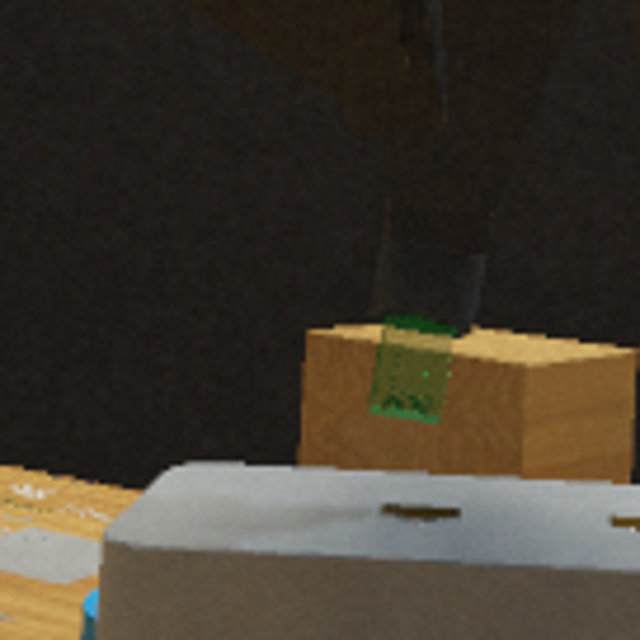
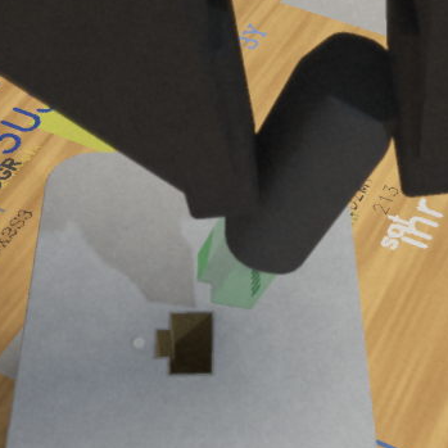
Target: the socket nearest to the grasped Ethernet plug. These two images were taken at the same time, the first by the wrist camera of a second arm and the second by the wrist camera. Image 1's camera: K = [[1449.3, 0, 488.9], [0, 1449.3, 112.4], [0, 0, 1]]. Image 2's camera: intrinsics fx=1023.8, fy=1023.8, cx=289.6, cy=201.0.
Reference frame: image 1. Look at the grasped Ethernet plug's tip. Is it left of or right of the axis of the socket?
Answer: Left
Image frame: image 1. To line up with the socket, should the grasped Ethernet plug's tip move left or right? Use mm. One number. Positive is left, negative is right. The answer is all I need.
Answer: -3
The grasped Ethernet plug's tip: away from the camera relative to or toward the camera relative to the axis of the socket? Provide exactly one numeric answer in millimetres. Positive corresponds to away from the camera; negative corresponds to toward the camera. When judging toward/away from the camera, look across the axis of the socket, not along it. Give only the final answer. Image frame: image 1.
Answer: +7
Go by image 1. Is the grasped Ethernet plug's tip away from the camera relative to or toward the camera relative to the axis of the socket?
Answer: Away
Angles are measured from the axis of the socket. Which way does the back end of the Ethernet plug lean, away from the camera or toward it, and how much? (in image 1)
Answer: Away from the camera, 20 degrees.
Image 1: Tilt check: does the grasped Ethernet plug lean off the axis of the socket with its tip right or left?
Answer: Left
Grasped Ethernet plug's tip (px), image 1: (404, 415)
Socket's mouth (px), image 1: (419, 511)
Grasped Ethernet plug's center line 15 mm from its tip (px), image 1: (420, 324)
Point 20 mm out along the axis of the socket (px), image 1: (426, 382)
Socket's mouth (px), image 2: (191, 342)
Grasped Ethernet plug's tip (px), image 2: (230, 274)
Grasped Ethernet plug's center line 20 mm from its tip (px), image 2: (276, 204)
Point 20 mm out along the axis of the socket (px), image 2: (184, 267)
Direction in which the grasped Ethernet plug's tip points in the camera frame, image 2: [-0.37, 0.54, 0.76]
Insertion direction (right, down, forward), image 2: [-0.02, 0.66, 0.75]
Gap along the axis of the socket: 14 mm
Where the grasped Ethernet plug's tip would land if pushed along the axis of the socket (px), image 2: (232, 323)
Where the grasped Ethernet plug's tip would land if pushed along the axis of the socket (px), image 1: (399, 500)
